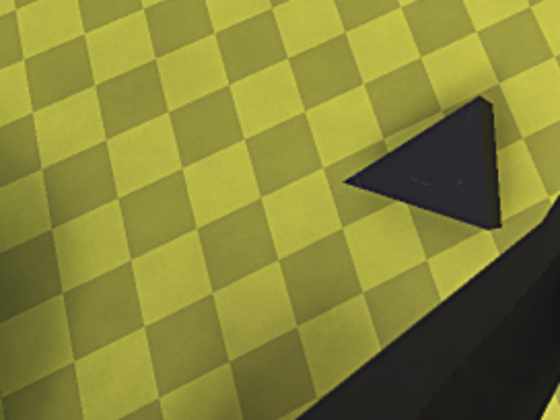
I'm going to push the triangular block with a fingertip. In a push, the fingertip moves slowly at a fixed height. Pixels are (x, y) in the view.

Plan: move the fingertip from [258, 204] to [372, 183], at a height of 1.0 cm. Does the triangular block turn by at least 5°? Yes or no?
No

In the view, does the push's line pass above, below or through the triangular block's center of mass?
Through it

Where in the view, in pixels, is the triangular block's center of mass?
[446, 169]

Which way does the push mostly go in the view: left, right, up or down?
right
